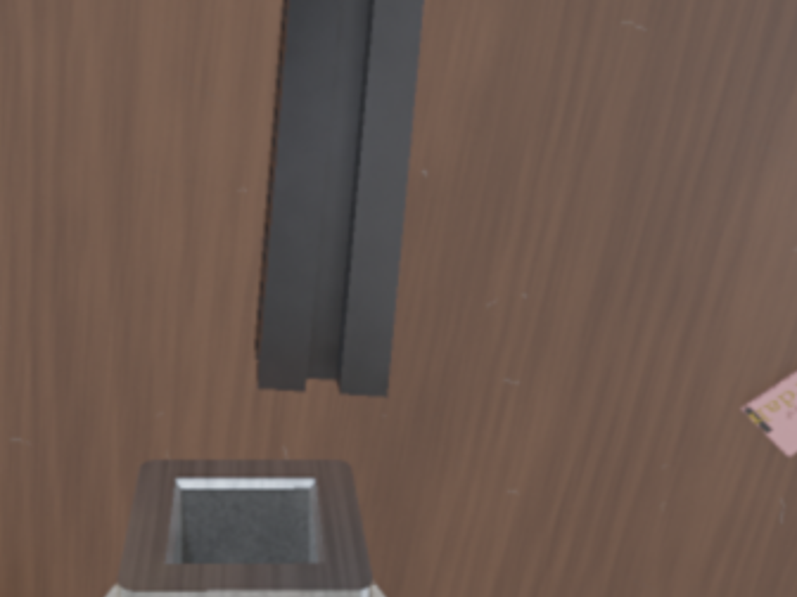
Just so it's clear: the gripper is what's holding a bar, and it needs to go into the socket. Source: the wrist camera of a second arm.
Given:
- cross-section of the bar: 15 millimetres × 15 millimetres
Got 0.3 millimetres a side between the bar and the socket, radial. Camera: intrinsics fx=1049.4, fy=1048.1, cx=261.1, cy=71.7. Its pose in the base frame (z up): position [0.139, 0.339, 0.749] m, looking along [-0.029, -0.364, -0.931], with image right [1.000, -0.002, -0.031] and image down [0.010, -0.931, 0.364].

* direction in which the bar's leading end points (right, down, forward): [-0.08, 0.99, 0.08]
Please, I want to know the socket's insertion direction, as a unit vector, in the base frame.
[0.00, -0.97, 0.23]
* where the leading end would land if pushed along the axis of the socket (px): (315, 472)
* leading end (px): (317, 369)
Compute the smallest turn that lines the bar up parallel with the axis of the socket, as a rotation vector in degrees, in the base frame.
[4, 1, 4]
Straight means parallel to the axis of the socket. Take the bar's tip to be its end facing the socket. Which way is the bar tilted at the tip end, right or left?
Left
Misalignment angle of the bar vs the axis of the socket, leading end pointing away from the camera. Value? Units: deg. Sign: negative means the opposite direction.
-3.7
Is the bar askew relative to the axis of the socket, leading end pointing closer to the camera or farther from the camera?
closer
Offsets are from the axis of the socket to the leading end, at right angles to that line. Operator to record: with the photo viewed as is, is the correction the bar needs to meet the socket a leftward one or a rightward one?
Leftward
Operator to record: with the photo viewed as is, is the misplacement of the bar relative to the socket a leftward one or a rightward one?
Rightward
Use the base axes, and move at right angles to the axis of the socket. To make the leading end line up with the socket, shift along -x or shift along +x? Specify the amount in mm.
8.2 mm -x
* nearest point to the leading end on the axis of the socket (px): (245, 407)
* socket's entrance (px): (245, 518)
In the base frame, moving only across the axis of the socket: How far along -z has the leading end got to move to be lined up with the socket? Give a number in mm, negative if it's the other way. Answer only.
-10.1
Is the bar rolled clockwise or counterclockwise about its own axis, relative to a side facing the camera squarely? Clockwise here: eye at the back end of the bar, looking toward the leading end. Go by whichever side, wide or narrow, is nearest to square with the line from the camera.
counterclockwise
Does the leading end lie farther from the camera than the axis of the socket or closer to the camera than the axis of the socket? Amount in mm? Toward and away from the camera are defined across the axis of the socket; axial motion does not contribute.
10.3 mm farther
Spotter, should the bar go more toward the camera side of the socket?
Yes
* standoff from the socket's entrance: 13.4 mm
